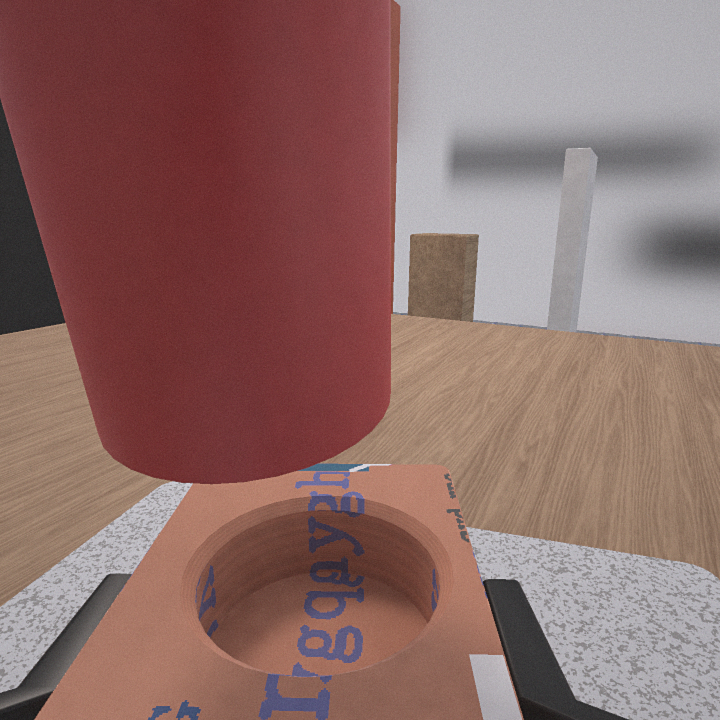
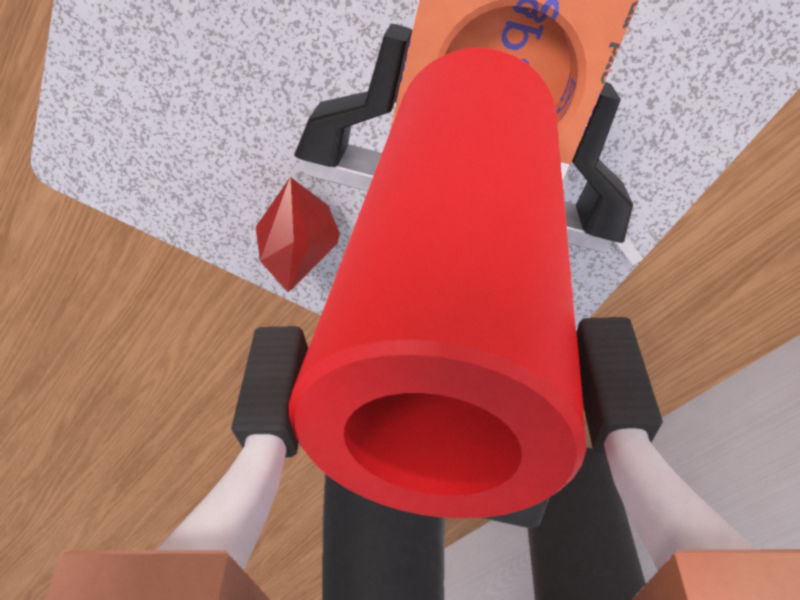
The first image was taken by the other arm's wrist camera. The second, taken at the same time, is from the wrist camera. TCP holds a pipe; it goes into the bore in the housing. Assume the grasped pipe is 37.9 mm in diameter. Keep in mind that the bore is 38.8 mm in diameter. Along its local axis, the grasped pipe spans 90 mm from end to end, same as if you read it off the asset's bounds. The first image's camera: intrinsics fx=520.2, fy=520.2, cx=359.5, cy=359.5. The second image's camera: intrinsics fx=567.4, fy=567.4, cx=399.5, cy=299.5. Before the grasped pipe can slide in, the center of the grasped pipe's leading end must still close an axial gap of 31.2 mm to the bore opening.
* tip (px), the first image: (250,393)
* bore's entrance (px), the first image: (319,564)
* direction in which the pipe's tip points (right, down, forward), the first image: [0.03, 0.90, 0.43]
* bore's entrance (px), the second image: (507,83)
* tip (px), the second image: (475,129)
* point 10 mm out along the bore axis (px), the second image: (510,92)
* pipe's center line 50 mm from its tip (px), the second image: (457,257)
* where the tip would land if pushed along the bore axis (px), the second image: (474,97)
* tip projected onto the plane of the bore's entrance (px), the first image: (262,588)
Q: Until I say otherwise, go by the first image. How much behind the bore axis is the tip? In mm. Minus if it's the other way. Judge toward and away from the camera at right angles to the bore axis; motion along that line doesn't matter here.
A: -4
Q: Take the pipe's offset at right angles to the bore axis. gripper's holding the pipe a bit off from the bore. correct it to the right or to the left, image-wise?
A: to the right
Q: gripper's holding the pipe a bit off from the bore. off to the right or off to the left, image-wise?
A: to the left
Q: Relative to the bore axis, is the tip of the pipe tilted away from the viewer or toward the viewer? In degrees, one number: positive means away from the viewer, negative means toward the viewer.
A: 10
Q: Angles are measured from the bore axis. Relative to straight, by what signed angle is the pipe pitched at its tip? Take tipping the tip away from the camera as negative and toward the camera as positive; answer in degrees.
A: -10°
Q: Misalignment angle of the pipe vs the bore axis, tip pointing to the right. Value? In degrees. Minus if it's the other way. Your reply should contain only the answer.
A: 3
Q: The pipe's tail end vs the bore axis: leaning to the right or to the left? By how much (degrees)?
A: left, 3°
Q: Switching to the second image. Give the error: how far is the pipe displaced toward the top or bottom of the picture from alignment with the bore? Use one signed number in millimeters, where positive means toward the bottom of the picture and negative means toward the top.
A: +4 mm
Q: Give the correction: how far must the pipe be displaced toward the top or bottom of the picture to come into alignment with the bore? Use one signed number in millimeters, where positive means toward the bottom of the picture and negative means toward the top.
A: -4 mm
